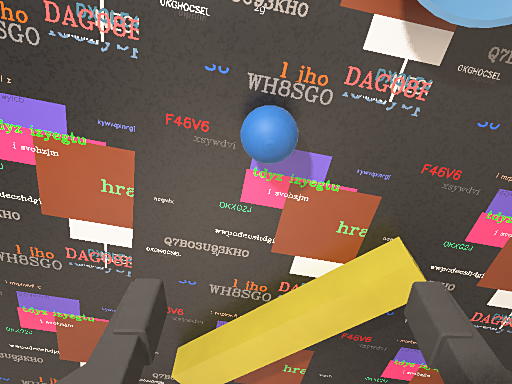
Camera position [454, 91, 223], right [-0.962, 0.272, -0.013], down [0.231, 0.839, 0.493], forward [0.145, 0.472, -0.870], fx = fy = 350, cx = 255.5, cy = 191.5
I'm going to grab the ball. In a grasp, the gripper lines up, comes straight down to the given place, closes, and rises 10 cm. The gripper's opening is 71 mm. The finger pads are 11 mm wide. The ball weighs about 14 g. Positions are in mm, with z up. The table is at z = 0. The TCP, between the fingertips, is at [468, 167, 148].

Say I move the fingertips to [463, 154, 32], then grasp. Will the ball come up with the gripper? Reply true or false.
false

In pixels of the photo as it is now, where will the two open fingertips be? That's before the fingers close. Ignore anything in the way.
[213, 122] and [339, 123]

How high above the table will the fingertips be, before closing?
32 mm

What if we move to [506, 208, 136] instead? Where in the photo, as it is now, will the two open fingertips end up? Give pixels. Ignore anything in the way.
[125, 360] and [304, 362]

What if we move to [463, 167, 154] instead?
[178, 307] and [434, 309]
